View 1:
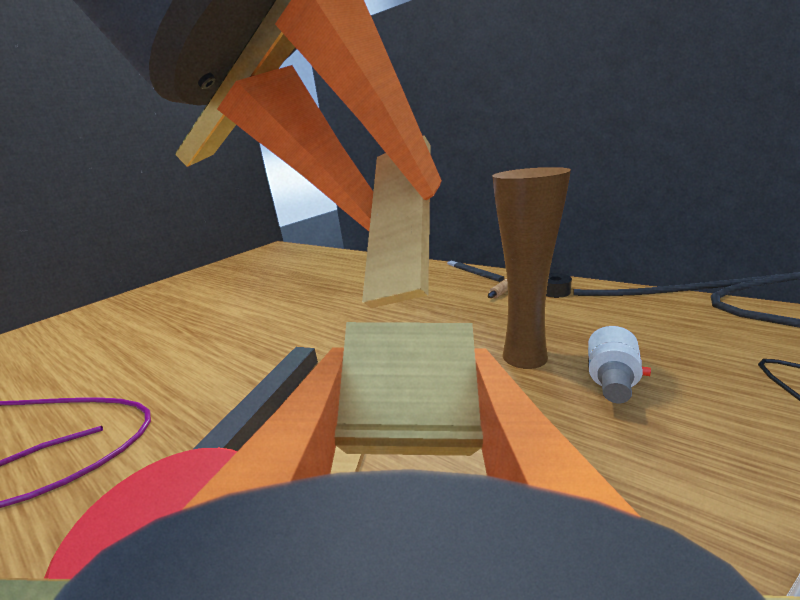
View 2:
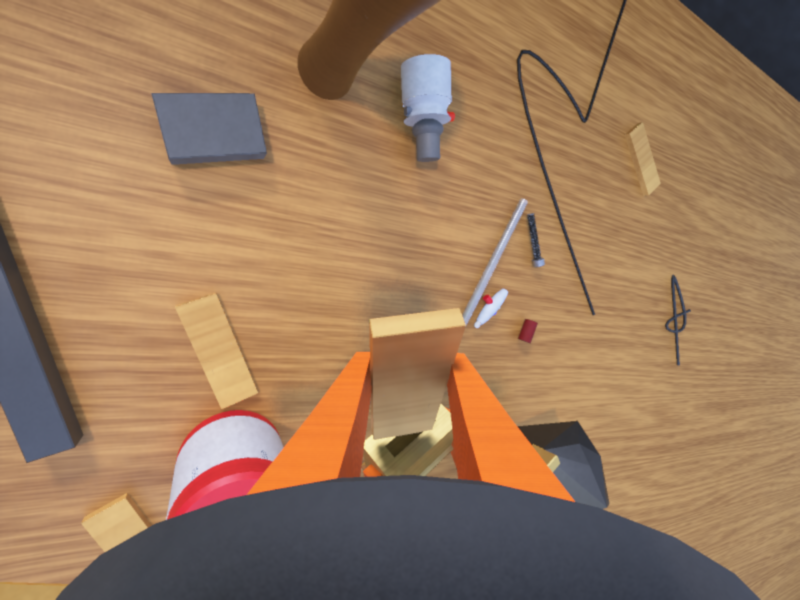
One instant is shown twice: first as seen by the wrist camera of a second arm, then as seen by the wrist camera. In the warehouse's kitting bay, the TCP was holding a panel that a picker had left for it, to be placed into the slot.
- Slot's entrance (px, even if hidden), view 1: [408, 335]
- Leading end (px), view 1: [394, 299]
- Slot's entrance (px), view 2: [411, 432]
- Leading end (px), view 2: [401, 428]
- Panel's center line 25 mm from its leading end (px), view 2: [406, 395]
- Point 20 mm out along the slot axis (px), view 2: [413, 410]
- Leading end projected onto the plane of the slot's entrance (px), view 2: [401, 440]
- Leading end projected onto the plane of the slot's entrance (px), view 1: [393, 336]
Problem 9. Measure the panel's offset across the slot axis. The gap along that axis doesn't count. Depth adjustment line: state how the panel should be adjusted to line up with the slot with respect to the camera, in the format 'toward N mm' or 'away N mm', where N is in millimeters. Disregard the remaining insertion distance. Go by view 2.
away 2.9 mm
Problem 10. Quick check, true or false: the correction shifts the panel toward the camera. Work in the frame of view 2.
False
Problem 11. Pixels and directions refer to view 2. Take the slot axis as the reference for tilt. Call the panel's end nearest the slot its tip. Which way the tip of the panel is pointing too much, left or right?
It points too much to the left.
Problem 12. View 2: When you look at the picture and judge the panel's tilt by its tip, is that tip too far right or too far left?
The tip is too far left.
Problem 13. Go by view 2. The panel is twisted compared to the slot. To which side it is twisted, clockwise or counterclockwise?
Clockwise
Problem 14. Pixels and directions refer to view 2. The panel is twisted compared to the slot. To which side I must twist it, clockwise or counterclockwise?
Counterclockwise
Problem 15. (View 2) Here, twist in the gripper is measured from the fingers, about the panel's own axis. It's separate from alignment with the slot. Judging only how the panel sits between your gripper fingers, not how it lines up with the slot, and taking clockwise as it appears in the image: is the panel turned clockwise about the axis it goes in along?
No
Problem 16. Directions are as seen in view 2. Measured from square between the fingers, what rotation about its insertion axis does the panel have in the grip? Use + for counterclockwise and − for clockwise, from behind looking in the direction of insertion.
12°
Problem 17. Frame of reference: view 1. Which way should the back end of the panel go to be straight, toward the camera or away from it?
Away from the camera, by 2°.
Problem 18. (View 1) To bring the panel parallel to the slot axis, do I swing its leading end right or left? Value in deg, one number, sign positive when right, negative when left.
2
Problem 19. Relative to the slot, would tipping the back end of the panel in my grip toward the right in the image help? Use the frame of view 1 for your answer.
No
